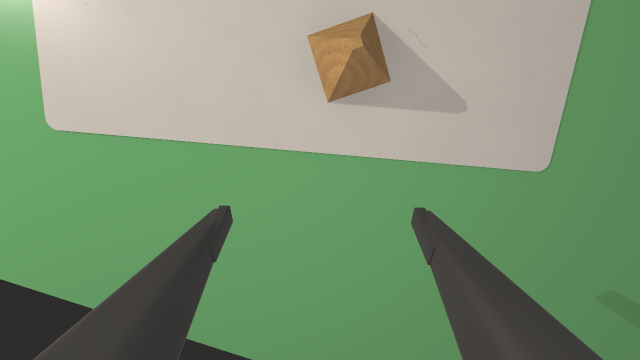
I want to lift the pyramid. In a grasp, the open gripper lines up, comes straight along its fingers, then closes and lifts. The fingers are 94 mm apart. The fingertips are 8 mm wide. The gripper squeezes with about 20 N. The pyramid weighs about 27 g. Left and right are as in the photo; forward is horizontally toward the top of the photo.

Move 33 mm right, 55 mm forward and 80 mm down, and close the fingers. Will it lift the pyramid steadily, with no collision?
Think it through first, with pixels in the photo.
Open fingertips: [303, 111] and [427, 112]
Their height above the table: 8 mm
Way in: clear.
Between the pads: nothing. They close 9 mm short of it.
Answer: No

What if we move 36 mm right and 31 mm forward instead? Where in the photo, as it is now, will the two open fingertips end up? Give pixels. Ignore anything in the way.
[299, 155] and [488, 156]

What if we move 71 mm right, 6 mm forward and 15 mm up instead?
[374, 211] and [579, 213]

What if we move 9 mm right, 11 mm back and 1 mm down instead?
[251, 232] and [427, 234]

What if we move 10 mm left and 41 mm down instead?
[236, 193] and [377, 195]
